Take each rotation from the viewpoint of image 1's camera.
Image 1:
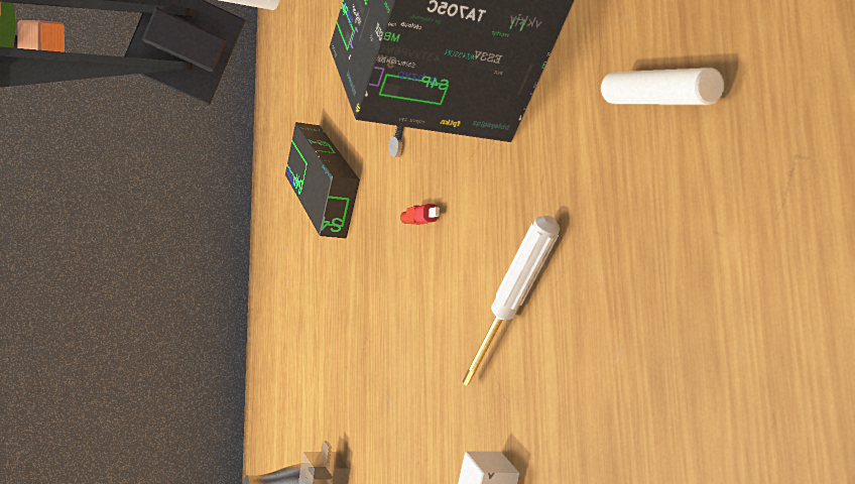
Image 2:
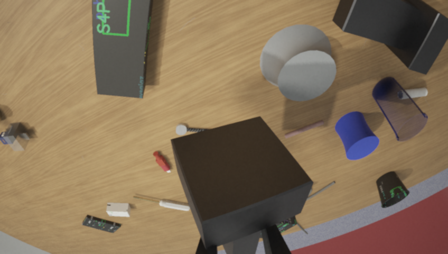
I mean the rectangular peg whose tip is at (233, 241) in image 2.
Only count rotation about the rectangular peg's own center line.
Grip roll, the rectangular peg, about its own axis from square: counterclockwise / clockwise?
Clockwise
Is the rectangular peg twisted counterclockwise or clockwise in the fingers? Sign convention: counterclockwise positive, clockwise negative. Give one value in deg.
-20.1
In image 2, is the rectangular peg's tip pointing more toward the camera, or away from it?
Away
